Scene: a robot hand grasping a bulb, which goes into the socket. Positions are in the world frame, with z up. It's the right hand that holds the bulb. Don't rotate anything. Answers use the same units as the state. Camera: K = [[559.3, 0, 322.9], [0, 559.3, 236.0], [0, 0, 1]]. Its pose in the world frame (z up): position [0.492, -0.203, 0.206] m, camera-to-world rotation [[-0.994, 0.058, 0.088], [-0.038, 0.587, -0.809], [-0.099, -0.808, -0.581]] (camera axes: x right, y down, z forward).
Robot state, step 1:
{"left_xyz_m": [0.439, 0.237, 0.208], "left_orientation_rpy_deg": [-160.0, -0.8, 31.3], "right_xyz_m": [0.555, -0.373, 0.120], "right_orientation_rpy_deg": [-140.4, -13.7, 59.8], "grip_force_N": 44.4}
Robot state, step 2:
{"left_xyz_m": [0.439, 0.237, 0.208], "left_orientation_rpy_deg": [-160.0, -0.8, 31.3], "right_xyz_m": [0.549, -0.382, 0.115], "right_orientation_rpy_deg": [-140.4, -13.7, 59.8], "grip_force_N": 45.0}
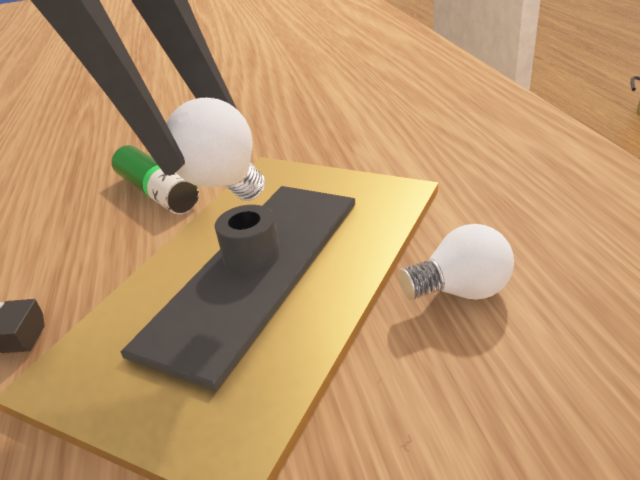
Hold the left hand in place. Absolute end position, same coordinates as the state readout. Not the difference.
[0.439, 0.237, 0.208]
